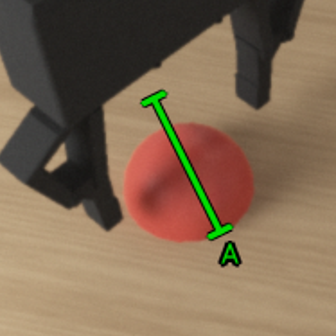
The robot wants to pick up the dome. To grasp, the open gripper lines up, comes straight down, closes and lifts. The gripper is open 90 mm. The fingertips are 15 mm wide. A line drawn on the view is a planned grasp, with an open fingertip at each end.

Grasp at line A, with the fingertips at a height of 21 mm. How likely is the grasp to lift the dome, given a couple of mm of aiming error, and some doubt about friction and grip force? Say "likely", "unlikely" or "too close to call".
unlikely
